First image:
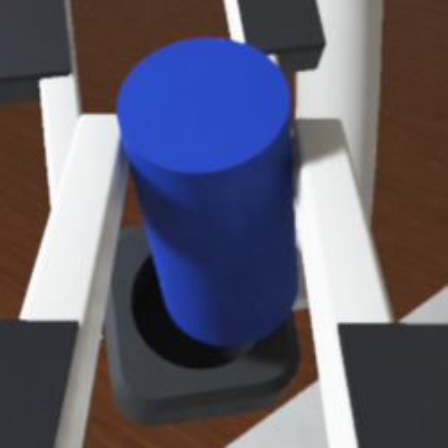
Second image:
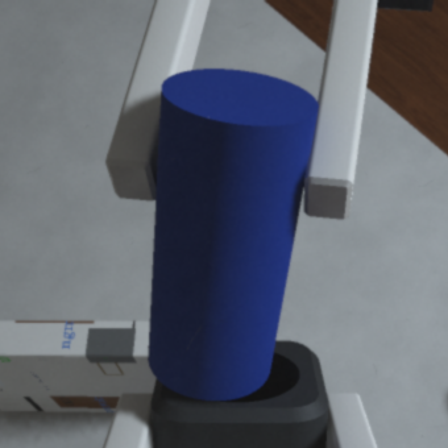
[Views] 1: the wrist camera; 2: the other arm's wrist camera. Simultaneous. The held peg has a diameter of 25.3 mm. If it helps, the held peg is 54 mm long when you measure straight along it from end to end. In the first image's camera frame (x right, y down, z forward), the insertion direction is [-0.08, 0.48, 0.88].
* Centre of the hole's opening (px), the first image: (200, 299)
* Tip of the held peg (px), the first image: (230, 283)
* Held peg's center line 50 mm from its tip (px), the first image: (205, 118)
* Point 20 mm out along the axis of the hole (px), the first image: (206, 265)
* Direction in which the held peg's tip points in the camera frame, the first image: [0.07, 0.64, 0.77]
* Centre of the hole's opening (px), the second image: (237, 372)
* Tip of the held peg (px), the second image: (209, 359)
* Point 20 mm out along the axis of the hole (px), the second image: (237, 282)
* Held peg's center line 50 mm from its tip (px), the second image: (237, 120)
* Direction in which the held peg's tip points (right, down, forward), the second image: [-0.12, 0.77, 0.63]
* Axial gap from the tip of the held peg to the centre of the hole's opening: 3.6 mm
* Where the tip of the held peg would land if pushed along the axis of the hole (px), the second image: (209, 375)
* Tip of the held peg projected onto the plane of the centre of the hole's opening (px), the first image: (229, 288)
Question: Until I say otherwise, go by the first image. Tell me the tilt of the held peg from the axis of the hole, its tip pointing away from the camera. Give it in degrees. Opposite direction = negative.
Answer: -9.5
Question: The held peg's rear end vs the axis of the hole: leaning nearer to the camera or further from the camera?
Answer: Further
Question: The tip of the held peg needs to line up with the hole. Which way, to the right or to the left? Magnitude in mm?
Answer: Left, 4.9 mm
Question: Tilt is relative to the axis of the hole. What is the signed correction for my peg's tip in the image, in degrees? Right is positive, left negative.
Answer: -10.8°
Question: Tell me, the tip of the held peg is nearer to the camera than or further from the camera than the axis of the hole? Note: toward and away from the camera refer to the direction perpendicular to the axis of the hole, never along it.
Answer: Further
